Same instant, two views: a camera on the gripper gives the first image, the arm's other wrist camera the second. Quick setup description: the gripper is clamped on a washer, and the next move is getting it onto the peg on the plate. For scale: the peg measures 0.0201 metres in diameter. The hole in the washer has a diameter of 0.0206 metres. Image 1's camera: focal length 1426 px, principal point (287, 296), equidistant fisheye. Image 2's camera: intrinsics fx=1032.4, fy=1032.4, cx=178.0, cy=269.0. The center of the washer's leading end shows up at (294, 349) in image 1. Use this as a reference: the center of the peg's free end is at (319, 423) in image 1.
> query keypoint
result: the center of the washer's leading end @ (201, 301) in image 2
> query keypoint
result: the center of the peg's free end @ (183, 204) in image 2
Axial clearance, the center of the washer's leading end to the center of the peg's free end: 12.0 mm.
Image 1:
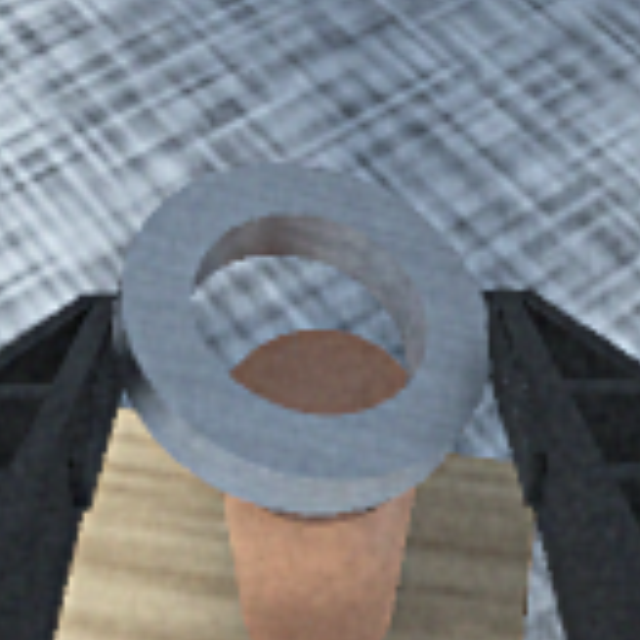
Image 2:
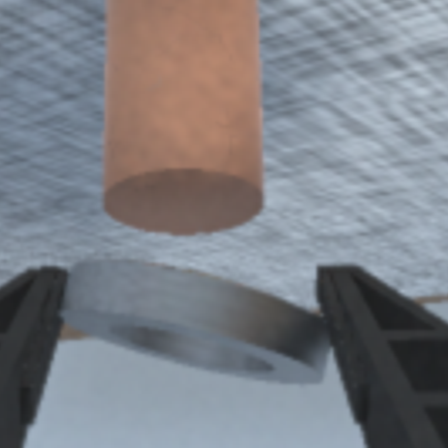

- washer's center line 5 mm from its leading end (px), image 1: (308, 316)
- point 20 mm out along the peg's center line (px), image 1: (319, 325)
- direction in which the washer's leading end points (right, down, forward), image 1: [-0.23, 0.58, 0.78]
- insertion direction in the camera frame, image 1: [0.02, 0.48, 0.88]
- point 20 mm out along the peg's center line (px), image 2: (184, 361)
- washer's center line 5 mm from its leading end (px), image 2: (192, 341)
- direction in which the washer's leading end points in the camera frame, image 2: [0.24, -0.95, 0.21]
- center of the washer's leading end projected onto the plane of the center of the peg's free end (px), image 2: (200, 210)
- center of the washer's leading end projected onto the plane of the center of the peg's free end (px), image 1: (296, 406)

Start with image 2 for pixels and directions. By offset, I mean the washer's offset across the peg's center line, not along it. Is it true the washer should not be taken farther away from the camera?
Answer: Yes

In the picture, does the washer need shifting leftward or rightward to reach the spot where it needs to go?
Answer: It needs shifting leftward.

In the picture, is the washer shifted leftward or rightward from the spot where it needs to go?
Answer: It's shifted rightward.

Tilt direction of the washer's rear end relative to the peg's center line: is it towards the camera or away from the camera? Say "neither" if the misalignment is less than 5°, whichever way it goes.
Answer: away

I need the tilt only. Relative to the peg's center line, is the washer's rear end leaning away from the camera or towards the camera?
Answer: away

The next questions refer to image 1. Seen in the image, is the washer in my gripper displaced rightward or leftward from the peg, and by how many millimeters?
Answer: Leftward, 2.1 mm

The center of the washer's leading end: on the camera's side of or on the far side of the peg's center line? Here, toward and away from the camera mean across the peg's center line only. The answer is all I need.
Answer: far side

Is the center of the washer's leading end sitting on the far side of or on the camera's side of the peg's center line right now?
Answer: far side
